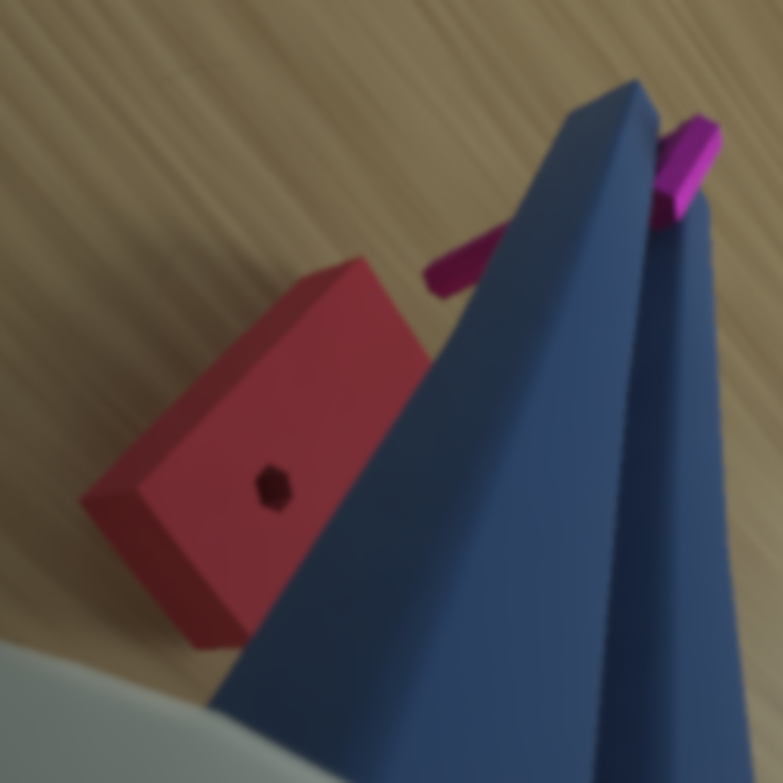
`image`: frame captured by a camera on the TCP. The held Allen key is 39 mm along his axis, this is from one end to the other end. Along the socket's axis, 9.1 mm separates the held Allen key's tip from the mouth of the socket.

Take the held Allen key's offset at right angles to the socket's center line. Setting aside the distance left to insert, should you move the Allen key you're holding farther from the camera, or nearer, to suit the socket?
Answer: Nearer
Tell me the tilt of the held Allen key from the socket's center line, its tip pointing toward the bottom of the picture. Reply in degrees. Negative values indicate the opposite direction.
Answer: 7.6
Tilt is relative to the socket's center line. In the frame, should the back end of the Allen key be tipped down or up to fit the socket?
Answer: down
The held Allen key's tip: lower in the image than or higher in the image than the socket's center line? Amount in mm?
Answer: higher, 17.0 mm
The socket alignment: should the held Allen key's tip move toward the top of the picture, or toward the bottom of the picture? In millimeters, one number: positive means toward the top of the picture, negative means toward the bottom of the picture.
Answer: -17.0
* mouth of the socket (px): [274, 488]
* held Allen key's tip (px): [435, 282]
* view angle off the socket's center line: 39.8 deg
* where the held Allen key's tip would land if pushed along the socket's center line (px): [379, 299]
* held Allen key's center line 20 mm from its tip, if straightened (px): [572, 237]
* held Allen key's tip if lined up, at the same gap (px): [331, 477]
